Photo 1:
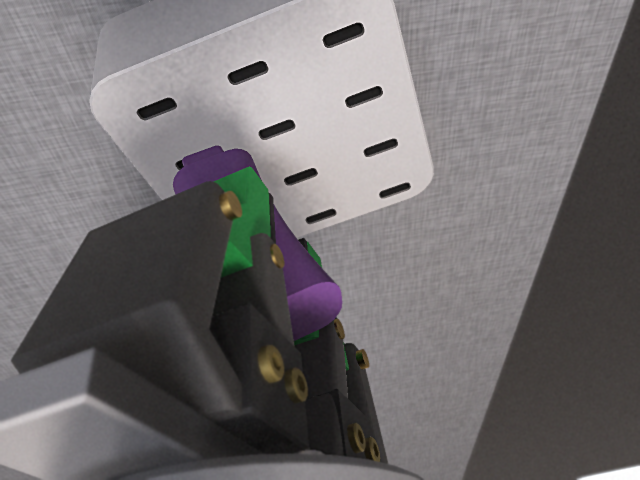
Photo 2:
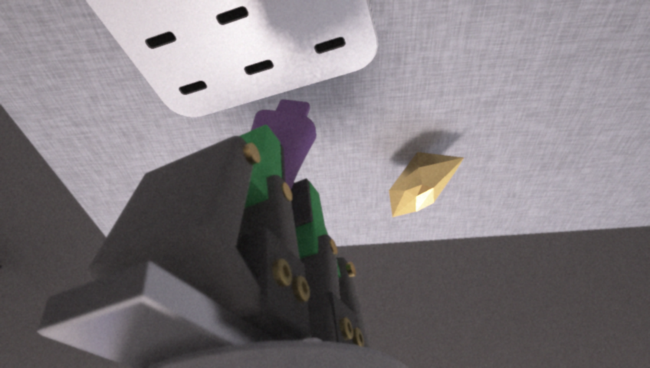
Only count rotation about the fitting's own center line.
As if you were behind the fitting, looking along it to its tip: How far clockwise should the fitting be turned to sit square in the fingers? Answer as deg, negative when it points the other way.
-19

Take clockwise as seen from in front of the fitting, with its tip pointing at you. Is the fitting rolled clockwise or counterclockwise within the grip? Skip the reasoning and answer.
counterclockwise

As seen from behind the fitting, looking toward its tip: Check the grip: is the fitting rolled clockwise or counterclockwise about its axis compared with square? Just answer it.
clockwise

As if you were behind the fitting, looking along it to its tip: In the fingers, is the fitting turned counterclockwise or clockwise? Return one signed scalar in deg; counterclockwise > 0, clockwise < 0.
-19
